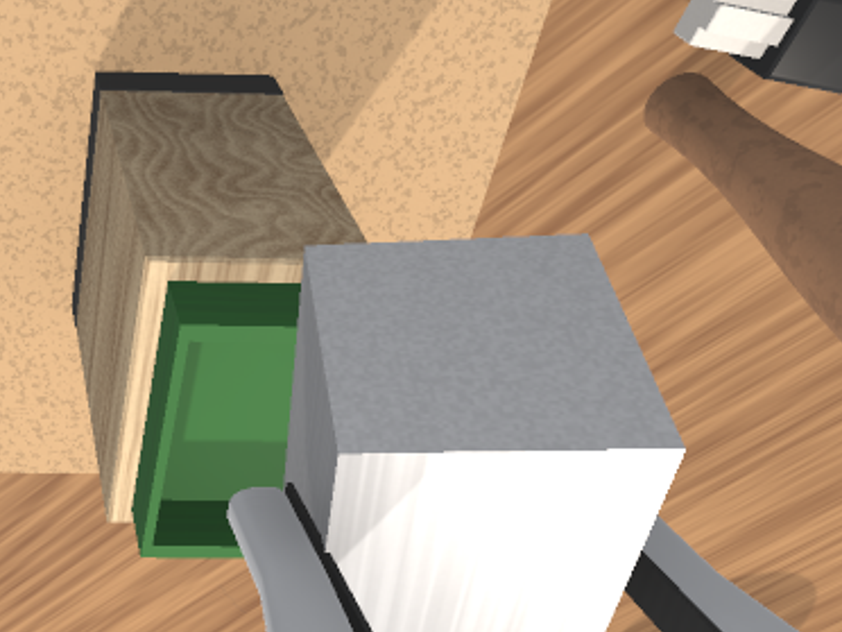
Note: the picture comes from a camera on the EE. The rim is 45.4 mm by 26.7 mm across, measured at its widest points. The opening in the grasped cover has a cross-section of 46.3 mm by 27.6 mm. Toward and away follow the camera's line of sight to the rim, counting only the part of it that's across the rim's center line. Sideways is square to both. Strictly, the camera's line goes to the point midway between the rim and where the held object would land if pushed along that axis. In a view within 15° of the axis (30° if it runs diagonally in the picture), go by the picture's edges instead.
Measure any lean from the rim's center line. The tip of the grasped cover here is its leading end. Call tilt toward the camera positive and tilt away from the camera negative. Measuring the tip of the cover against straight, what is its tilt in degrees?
+3°
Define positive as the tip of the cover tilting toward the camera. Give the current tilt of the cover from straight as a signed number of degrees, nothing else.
3
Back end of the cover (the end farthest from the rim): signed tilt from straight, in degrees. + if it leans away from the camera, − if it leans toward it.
3°
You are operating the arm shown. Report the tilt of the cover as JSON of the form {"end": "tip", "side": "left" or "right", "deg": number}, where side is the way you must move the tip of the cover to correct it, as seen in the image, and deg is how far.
{"end": "tip", "side": "left", "deg": 9}
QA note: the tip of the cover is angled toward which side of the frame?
Right
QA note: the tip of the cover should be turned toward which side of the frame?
Left
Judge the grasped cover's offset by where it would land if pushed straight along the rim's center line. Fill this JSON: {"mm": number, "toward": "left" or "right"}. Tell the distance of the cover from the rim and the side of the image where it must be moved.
{"mm": 24.4, "toward": "left"}
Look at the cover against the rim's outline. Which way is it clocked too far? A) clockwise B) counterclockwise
B
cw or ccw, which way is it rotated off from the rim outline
ccw
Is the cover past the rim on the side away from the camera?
No
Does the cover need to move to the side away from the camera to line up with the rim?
Yes
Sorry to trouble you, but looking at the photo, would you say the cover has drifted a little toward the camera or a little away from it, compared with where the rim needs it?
toward
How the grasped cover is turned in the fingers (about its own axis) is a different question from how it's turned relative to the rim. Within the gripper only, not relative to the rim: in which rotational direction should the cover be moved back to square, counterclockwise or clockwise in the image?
Clockwise
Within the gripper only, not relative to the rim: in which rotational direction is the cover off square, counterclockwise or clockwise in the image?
Counterclockwise
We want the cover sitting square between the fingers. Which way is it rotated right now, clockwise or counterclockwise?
Right now it's rotated counterclockwise, by 10°.
